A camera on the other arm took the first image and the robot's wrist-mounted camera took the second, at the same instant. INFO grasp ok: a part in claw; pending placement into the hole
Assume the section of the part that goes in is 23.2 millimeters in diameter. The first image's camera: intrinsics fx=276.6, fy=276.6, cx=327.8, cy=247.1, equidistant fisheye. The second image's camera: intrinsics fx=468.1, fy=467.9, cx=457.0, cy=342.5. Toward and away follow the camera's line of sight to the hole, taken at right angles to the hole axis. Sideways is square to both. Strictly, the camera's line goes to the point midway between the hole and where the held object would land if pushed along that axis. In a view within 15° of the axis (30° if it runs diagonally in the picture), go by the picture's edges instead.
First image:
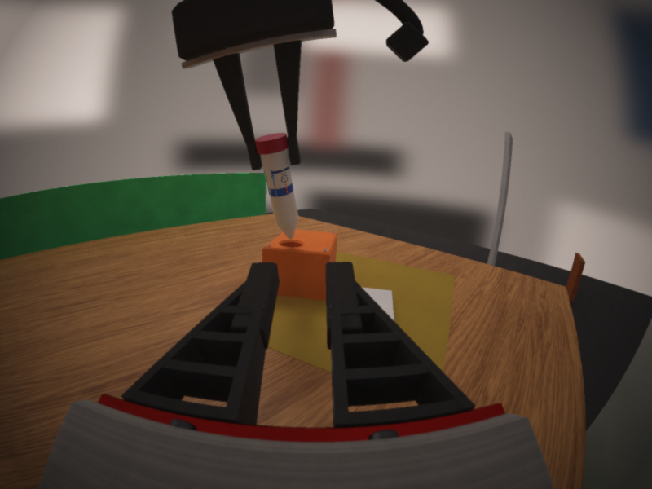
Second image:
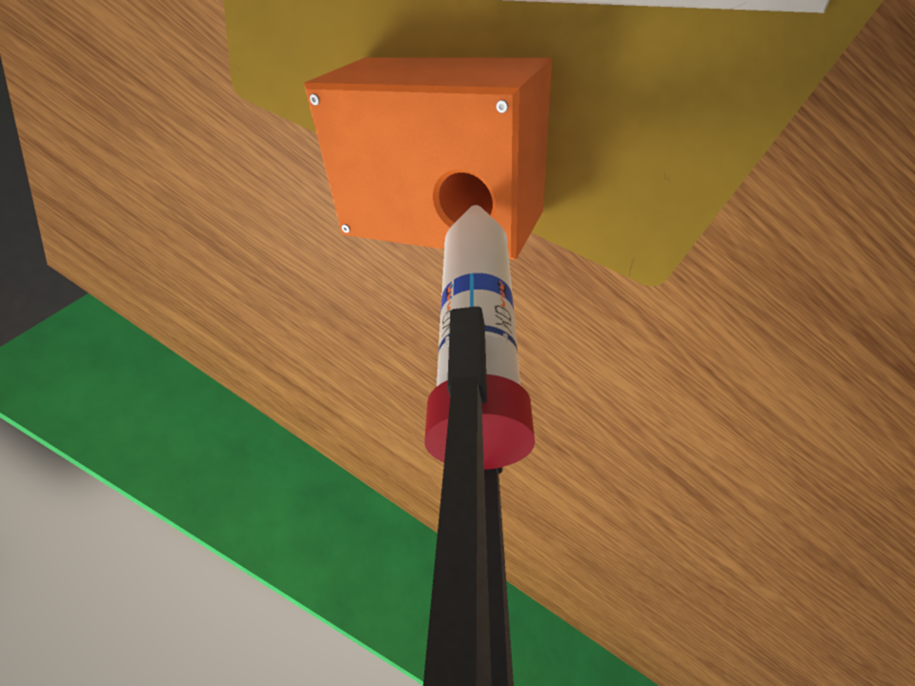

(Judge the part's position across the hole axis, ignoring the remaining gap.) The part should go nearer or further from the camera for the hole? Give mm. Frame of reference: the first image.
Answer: Further, 8 mm.
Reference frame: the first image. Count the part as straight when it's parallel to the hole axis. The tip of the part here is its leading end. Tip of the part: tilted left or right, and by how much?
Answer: Right by 11.8°
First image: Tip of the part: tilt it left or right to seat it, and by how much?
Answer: Left by 11.8°
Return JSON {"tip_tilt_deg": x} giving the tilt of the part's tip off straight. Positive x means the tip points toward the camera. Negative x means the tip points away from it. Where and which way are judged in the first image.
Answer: {"tip_tilt_deg": -18.0}
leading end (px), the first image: (290, 237)
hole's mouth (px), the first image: (291, 243)
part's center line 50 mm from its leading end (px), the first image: (281, 193)
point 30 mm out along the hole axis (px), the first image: (292, 215)
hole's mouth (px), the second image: (463, 203)
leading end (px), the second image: (475, 211)
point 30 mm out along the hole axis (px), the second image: (435, 236)
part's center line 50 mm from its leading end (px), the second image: (477, 296)
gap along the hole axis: 9 mm
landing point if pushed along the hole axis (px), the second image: (482, 202)
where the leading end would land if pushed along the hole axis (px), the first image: (290, 245)
